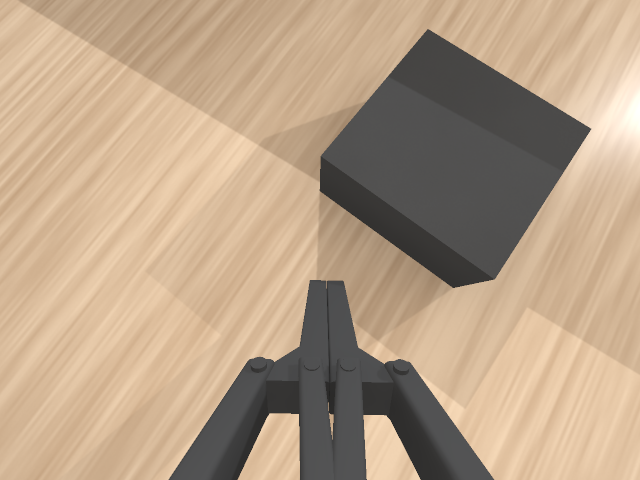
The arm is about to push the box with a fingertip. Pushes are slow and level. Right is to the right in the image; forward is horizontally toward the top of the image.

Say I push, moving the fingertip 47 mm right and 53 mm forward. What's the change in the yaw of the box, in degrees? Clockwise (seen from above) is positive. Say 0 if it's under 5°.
0

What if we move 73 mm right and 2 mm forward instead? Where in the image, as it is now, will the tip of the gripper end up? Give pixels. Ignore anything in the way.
(492, 287)
